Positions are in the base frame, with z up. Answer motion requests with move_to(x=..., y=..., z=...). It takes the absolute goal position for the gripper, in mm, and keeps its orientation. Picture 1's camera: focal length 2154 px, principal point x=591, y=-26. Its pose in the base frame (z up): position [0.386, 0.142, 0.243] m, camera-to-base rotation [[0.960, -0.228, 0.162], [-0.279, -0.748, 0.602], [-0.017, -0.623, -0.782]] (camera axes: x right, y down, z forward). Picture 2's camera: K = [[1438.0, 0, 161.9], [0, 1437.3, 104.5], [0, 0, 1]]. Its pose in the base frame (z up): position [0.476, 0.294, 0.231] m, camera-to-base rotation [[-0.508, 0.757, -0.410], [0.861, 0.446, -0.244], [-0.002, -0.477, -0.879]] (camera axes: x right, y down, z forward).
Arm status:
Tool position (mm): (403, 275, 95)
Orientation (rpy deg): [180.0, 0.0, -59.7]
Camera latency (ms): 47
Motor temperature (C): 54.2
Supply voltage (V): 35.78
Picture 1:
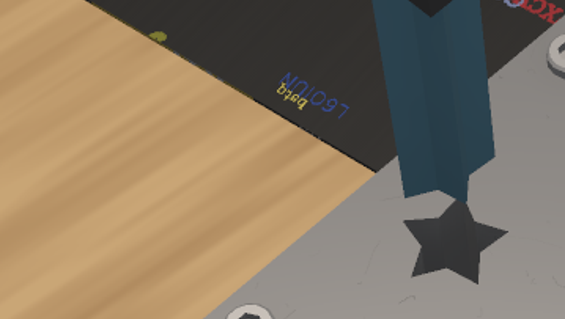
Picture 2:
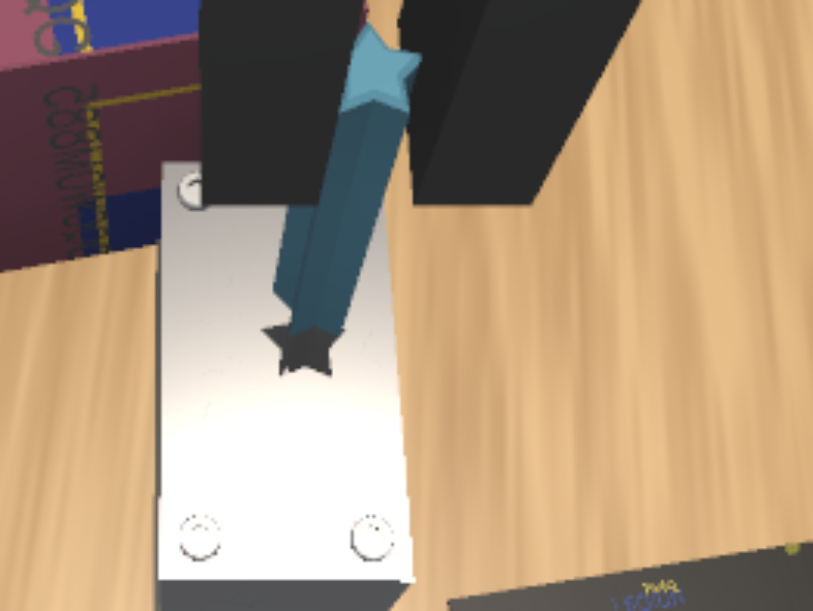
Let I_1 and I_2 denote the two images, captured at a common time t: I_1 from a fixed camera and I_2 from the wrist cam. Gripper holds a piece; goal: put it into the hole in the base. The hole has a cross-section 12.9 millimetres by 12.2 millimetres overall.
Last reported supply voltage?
35.78 V

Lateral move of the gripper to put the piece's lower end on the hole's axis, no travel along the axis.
move_to(x=403, y=275, z=95)
